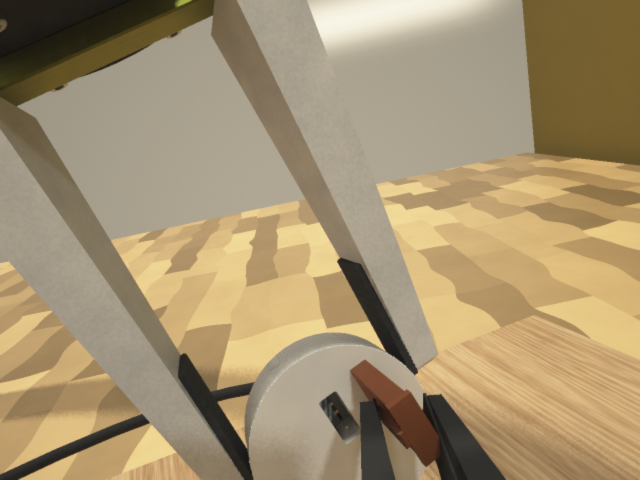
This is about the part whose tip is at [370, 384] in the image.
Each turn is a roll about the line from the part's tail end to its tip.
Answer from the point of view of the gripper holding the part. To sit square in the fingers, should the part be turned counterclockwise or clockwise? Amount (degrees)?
Clockwise, 27.6°
